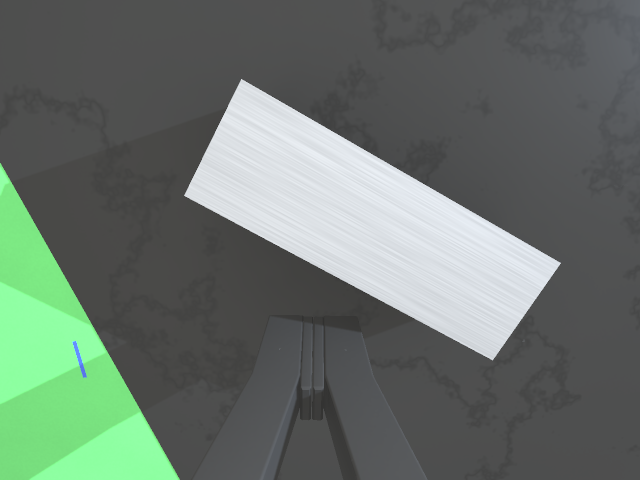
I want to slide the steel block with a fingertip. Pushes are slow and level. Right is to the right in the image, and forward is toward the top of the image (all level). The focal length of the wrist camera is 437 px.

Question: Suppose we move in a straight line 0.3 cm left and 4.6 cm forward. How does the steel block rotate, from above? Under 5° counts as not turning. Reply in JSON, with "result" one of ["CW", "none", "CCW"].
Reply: {"result": "CW"}

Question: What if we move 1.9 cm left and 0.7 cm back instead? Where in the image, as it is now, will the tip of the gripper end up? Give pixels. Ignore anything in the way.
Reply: (239, 356)

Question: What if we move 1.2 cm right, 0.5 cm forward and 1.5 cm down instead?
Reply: (355, 293)

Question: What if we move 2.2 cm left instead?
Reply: (226, 331)

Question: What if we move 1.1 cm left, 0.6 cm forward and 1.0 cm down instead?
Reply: (274, 295)
